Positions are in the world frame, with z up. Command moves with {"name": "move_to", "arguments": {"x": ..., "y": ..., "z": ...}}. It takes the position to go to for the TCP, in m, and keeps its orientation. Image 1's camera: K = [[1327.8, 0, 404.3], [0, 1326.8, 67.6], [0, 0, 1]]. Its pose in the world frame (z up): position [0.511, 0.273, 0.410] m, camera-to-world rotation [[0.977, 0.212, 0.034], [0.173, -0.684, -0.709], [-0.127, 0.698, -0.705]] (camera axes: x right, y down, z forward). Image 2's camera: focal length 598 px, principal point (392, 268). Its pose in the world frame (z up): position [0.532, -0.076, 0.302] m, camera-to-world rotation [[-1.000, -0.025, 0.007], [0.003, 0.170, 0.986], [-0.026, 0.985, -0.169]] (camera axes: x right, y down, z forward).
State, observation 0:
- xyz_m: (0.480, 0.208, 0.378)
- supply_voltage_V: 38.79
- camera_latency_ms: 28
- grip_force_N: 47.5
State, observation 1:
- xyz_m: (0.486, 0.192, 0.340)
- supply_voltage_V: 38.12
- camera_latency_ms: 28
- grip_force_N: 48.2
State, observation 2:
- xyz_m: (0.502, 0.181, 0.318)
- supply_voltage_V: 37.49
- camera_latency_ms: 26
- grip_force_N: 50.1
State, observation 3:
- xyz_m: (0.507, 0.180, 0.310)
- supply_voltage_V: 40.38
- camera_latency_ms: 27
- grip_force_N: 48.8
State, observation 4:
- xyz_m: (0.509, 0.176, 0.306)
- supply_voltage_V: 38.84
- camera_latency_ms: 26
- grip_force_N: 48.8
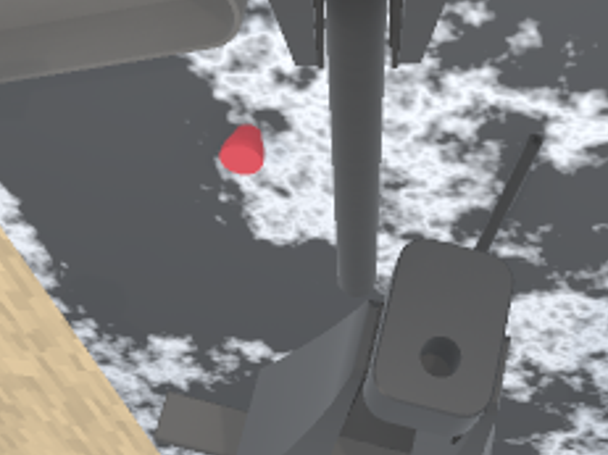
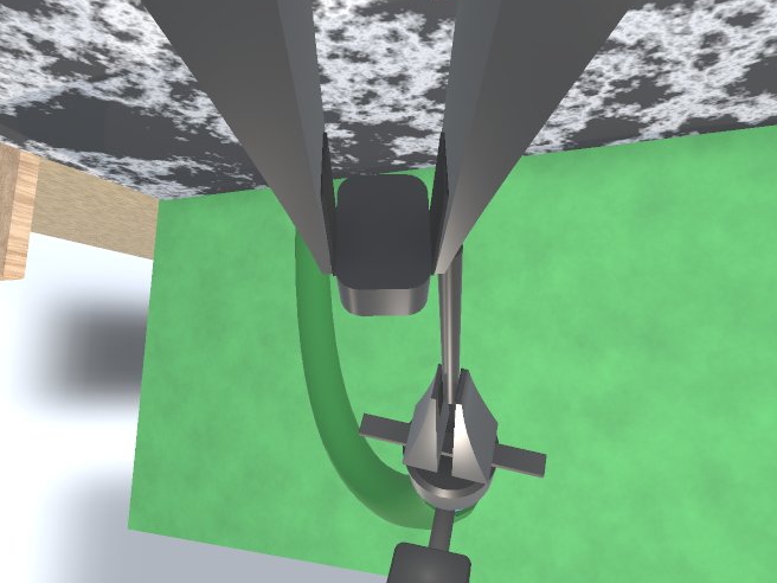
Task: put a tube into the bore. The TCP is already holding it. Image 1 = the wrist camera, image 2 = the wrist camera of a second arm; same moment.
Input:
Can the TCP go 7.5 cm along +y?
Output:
{"name": "move_to", "arguments": {"x": 0.509, "y": 0.251, "z": 0.306}}
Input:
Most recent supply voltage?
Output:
38.84 V
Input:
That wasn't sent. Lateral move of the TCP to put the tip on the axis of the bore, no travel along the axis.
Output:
{"name": "move_to", "arguments": {"x": 0.526, "y": 0.173, "z": 0.316}}
